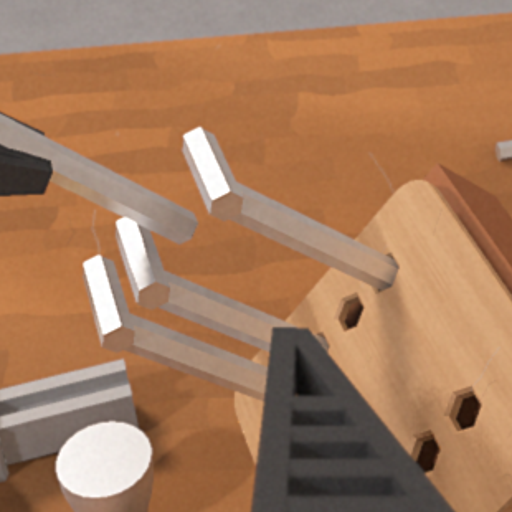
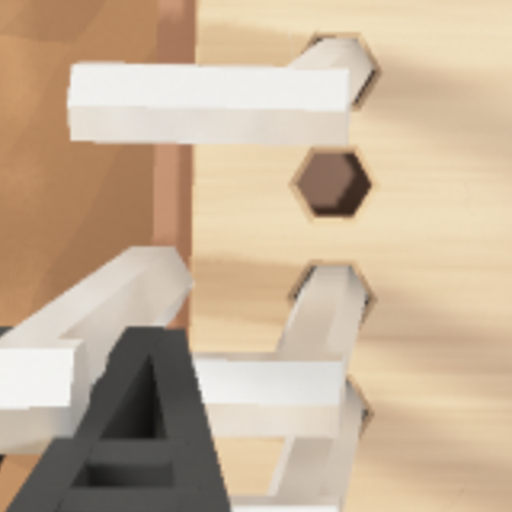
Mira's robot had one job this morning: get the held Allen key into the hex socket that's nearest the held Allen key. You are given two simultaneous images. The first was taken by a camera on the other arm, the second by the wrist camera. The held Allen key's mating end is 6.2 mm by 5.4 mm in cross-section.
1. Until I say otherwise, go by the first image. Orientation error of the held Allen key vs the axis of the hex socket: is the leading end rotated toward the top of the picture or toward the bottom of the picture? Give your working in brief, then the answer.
Leading end at (188, 229)
30 mm back along its center line: (51, 161)
If it were straight, that would be at (48, 166)
The difference has a component of 6.3 px toward the top of the picture
At about 6.04 px/mm, that's 6.3 / 6.04 = 1.0 mm
Its tail end leans asin(1.0 / 30) = 2° that way, so its leading end points toward the bottom of the picture
Answer: down
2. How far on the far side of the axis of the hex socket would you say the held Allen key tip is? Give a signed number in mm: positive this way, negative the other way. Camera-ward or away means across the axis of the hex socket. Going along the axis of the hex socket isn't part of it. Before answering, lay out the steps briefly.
Leading end at (188, 229), hex socket at (348, 312)
Gap along the axis ≈ 32.3 mm
Pushed straight in, it lands at (317, 287)
Its miss has a component of 38.6 px to the far side
Scale that way ≈ 3.27 px/mm
Offset = 38.6 / 3.27 = 11.8 mm
Answer: 11.8
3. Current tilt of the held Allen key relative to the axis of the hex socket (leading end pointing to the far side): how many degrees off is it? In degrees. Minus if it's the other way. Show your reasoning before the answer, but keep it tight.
Leading end at (188, 229)
30 mm back along its center line: (51, 161)
If it were straight, that would be at (48, 166)
The difference has a component of 1.0 px to the near side
At about 2.51 px/mm, that's 1.0 / 2.51 = 0.4 mm
Its tail end leans asin(0.4 / 30) = 1° that way, so its leading end points to the far side
Answer: 1
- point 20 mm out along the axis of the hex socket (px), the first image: (269, 277)
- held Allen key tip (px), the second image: (153, 281)
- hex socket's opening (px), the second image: (334, 185)
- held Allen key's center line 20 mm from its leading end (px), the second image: (107, 321)
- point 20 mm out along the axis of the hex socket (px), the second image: (319, 215)
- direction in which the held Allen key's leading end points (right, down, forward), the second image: [-0.06, 0.02, 1.00]
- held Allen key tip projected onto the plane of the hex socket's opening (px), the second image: (206, 222)
